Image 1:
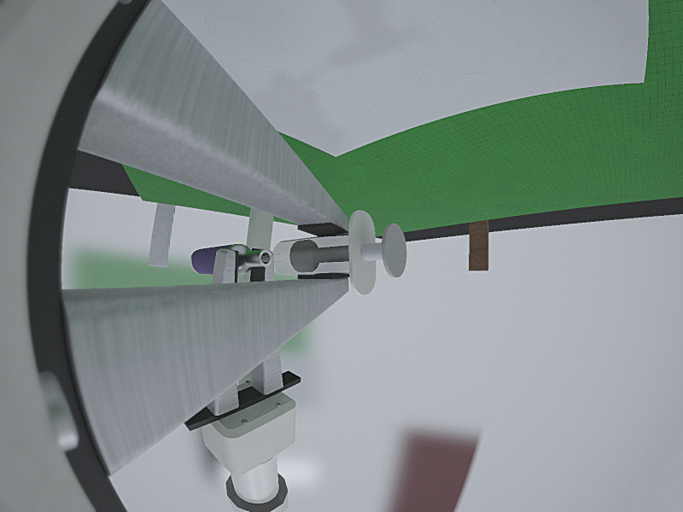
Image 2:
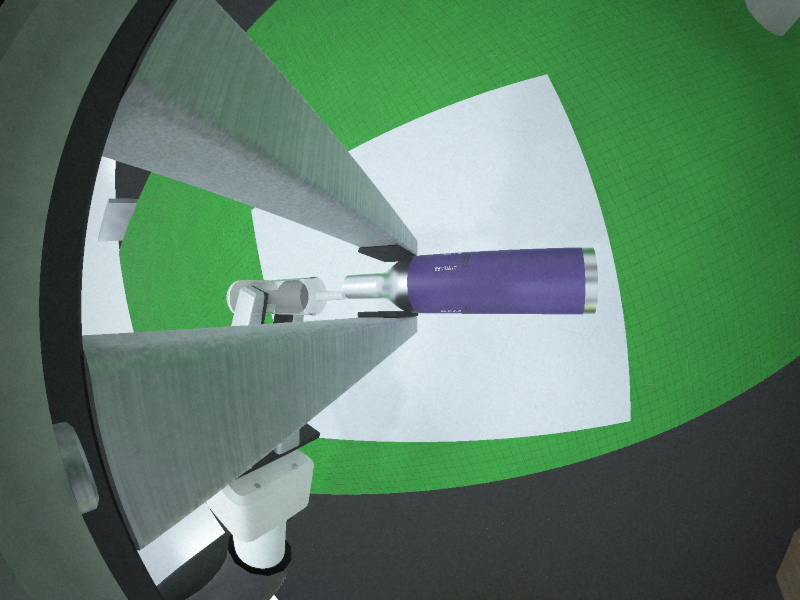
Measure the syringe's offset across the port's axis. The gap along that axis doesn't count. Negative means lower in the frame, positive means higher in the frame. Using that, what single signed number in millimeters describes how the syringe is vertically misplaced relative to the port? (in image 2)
-4 mm
